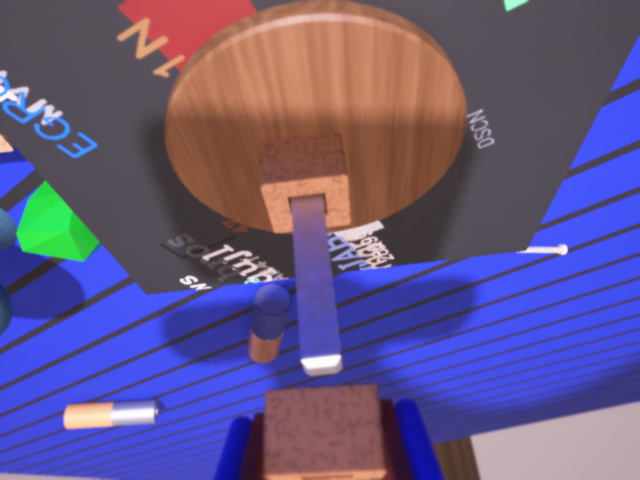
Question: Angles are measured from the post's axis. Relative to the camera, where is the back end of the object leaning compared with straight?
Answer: Away from the camera

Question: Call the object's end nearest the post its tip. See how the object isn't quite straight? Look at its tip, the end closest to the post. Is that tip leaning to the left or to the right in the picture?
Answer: Right
